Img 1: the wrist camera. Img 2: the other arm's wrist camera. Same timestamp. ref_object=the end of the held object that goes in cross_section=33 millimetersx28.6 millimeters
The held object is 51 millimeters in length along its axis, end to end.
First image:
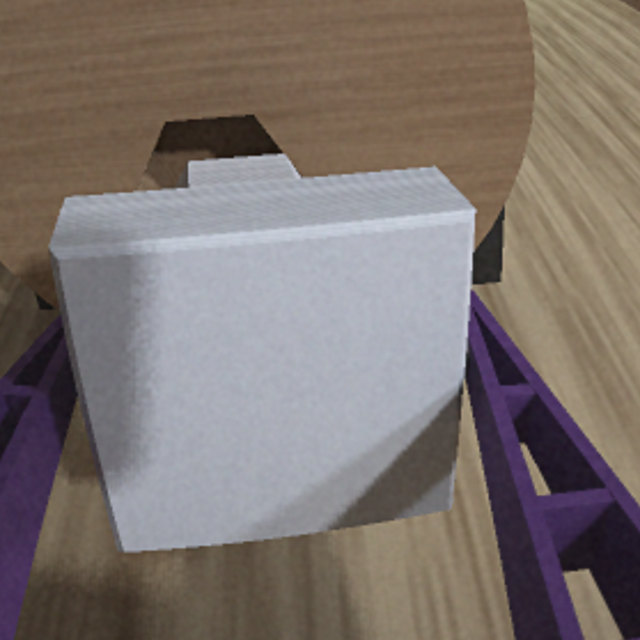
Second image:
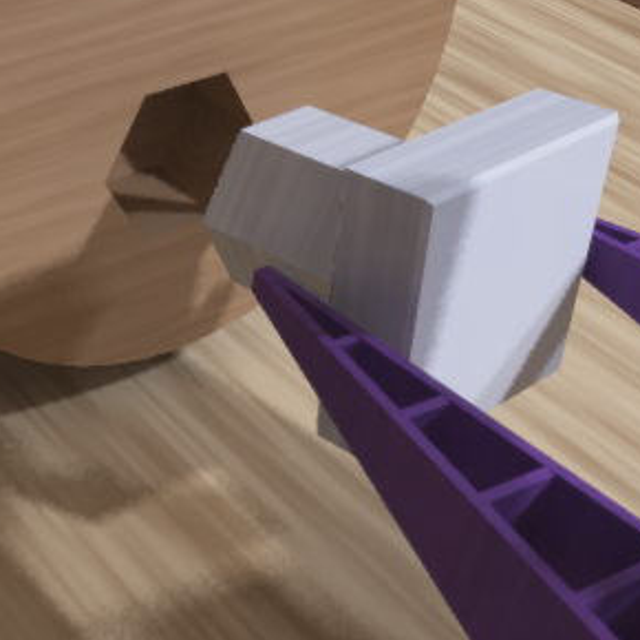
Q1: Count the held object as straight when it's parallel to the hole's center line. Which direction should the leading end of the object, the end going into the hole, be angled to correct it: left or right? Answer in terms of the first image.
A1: right
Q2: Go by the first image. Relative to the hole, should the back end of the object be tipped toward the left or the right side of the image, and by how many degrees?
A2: Toward the left side, 8 degrees
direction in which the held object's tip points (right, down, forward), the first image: [-0.19, -0.30, 0.93]
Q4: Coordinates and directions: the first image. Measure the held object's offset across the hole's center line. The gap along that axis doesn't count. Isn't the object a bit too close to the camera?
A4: Yes
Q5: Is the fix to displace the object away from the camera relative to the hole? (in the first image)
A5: Yes
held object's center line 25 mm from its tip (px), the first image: [255, 301]
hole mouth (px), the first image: [219, 187]
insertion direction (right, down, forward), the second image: [-0.49, -0.60, 0.63]
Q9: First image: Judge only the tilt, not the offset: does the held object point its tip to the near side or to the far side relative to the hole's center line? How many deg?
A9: far side, 8°
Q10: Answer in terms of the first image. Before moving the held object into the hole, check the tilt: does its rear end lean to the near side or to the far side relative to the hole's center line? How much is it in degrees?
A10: near side, 8°
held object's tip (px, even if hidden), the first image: [241, 232]
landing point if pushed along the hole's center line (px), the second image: [209, 149]
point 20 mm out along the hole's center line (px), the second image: [244, 207]
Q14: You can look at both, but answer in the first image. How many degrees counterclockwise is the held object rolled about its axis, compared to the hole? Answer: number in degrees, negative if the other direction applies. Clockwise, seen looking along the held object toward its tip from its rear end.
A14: -4
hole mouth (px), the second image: [183, 158]
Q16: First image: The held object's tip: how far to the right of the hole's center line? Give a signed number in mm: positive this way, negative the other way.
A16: 6
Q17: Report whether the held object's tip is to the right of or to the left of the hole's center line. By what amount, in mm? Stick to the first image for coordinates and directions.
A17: right, 6 mm
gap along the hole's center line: 18 mm
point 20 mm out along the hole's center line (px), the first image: [206, 240]
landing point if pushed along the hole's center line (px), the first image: [248, 185]
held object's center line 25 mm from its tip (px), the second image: [372, 239]
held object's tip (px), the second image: [264, 193]
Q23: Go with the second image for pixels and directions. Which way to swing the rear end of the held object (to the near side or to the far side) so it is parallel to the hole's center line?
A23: near side
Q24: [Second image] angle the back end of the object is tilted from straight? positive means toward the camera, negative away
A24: -4°
